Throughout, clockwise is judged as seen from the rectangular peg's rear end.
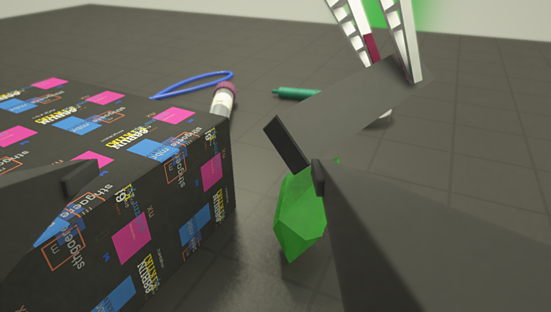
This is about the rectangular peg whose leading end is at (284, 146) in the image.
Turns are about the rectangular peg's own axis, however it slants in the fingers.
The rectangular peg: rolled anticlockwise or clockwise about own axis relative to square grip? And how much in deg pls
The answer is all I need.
Clockwise, 12°

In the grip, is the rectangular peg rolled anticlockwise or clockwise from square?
Clockwise
